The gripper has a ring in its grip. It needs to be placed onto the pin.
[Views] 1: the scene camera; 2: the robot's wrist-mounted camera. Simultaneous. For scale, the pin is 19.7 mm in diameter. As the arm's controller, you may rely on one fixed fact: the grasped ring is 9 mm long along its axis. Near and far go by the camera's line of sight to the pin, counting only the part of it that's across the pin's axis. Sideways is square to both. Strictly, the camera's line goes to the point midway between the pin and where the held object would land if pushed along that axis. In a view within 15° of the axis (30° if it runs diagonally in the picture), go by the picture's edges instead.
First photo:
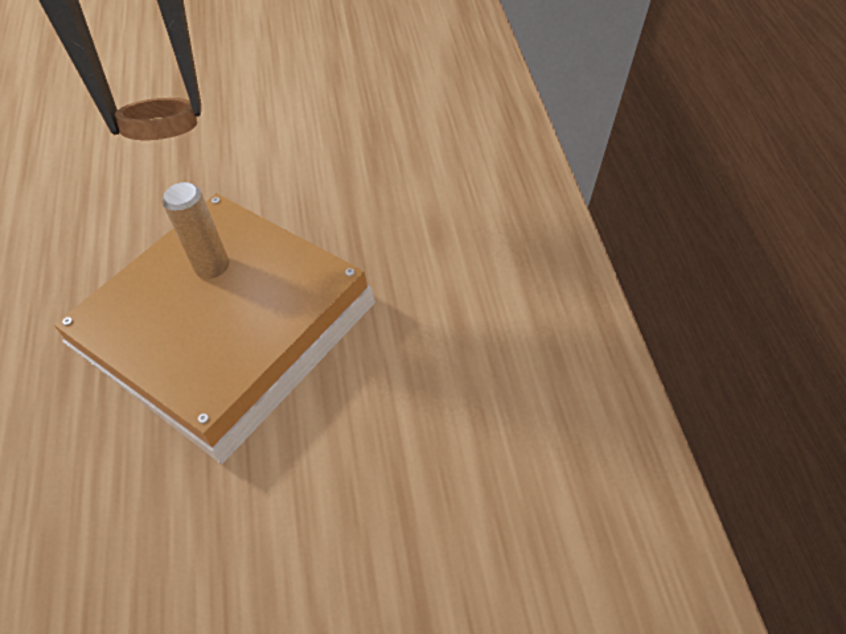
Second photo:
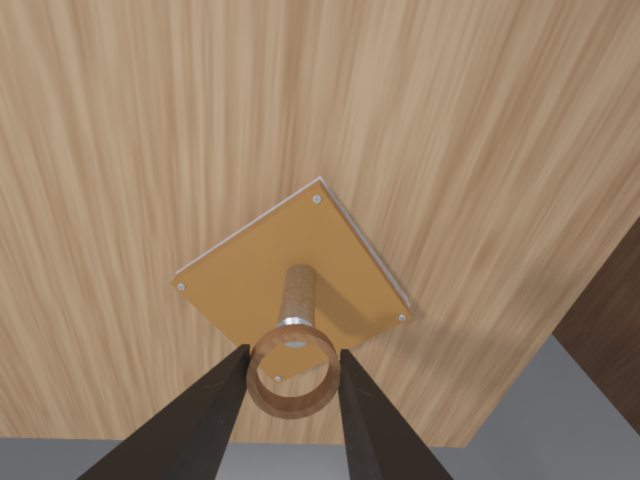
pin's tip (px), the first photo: (179, 193)
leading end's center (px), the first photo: (159, 127)
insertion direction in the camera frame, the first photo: [0.07, 0.61, 0.79]
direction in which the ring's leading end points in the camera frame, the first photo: [0.03, 0.83, 0.56]
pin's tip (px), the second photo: (294, 335)
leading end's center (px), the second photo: (293, 364)
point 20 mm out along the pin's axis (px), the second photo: (291, 367)
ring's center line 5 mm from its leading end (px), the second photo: (294, 371)
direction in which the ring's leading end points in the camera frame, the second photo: [-0.14, -0.18, 0.97]
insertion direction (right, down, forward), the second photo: [0.00, -0.45, 0.89]
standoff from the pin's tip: 30.1 mm
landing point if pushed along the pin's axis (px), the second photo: (298, 315)
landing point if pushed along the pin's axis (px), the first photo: (180, 175)

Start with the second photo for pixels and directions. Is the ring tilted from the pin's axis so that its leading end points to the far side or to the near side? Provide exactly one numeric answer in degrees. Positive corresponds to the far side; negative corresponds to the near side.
+17

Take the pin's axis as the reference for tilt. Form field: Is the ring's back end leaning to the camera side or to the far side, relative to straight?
The back end leans 17° to the camera side.

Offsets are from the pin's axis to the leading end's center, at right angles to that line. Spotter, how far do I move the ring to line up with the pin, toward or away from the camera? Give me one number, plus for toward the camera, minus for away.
-13.3 mm

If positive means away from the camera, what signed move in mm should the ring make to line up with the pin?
+13.3 mm

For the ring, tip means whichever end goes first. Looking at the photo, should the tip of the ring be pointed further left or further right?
It should be pointed further right.

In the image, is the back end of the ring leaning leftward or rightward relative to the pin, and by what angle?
Rightward, 6°
